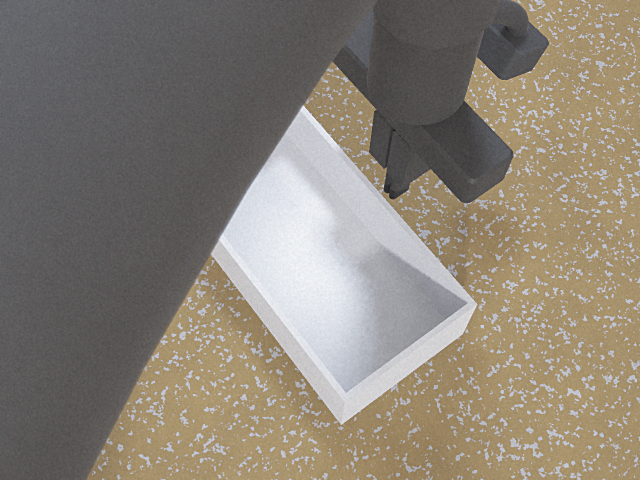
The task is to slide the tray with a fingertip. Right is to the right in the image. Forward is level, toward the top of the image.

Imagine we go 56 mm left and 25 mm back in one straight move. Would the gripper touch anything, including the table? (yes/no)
yes
